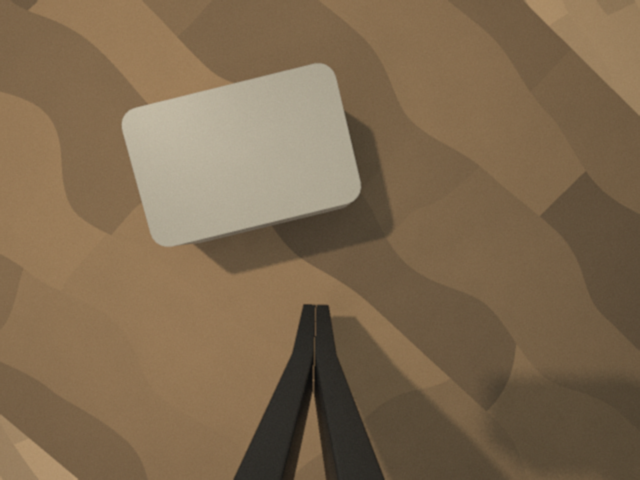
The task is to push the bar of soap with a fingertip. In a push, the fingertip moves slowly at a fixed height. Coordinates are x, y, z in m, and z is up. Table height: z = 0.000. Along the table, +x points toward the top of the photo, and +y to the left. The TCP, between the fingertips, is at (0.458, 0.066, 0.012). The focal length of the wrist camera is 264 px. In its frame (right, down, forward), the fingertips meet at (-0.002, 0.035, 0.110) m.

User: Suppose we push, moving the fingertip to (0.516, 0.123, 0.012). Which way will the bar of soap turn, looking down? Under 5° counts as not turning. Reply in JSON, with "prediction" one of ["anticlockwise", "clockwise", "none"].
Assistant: {"prediction": "clockwise"}

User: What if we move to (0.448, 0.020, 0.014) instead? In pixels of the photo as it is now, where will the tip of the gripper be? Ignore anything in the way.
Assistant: (426, 348)

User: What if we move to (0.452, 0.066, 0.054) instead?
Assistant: (313, 403)

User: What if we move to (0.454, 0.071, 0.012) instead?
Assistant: (303, 332)

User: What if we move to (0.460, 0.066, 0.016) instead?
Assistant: (315, 321)

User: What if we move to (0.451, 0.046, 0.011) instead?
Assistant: (362, 336)
